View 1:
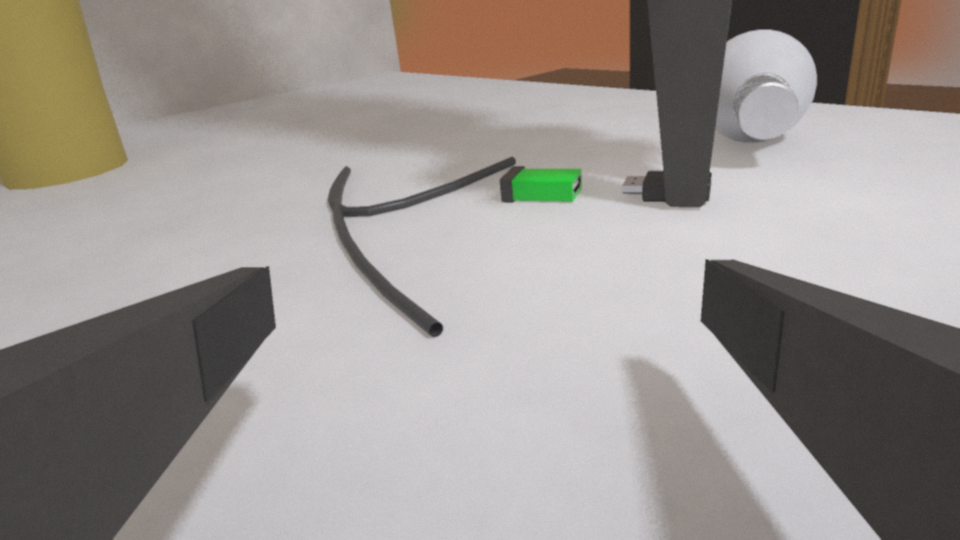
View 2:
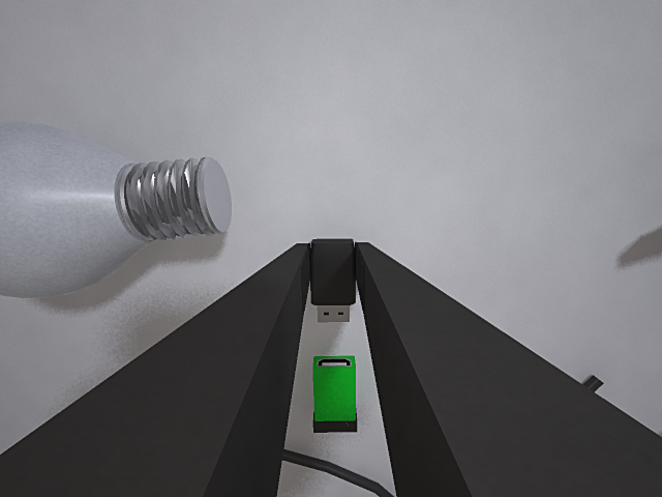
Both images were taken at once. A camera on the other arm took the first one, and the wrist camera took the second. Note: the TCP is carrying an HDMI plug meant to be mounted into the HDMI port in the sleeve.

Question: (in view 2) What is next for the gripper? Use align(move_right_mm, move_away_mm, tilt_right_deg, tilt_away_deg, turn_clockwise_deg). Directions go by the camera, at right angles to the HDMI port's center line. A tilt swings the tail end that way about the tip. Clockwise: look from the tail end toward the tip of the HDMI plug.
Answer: align(0.0, 0.0, 0, 0, 0)

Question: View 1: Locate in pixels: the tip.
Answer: [624, 185]

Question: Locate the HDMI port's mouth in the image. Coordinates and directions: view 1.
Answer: [577, 184]

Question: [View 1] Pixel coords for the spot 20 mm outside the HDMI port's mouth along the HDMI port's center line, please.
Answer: [621, 185]

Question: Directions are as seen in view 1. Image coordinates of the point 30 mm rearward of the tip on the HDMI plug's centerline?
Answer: [695, 186]

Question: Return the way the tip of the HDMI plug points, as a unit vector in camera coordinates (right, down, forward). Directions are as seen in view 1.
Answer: [-0.93, -0.06, 0.37]

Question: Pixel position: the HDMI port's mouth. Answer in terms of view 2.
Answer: [334, 362]

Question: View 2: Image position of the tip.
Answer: [333, 320]

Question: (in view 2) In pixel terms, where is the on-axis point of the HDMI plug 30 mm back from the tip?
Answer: [332, 255]

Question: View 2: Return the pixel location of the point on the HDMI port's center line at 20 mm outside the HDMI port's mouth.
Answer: [333, 322]

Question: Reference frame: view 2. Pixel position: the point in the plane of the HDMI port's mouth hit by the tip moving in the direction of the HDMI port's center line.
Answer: [334, 362]

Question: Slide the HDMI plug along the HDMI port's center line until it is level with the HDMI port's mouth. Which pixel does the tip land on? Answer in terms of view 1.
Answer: [577, 185]
